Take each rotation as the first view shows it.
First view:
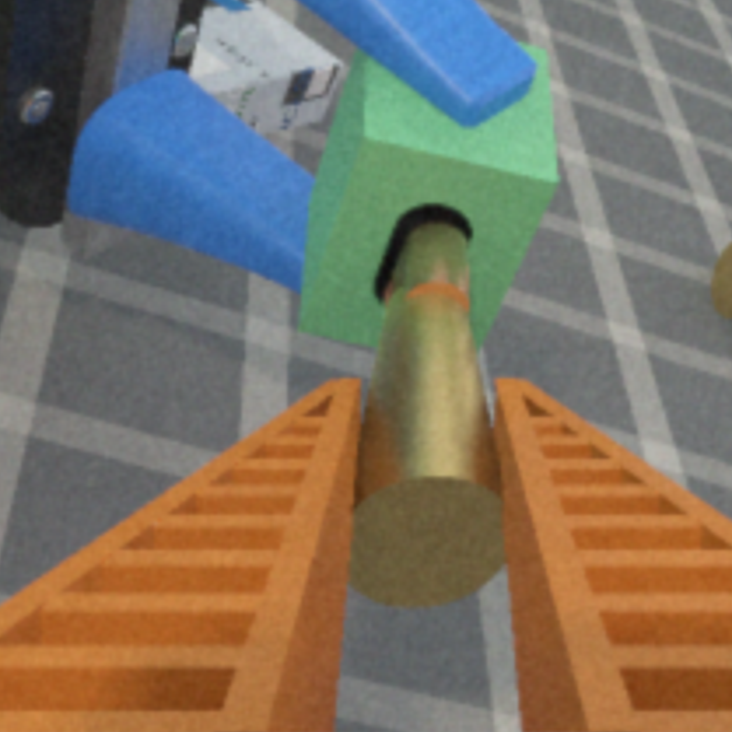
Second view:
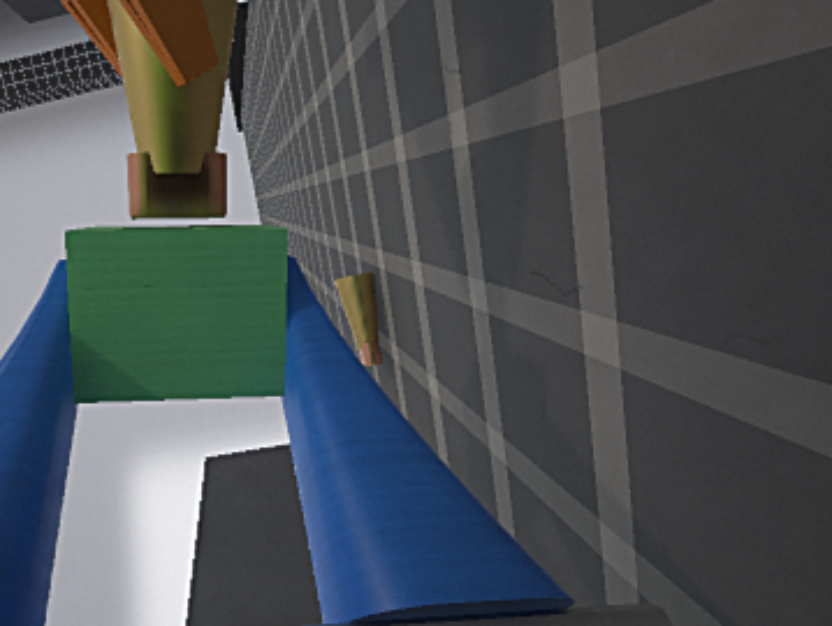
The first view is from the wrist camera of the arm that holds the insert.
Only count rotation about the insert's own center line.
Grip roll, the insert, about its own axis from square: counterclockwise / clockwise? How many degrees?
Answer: 17° clockwise

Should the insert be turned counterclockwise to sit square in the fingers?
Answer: Yes
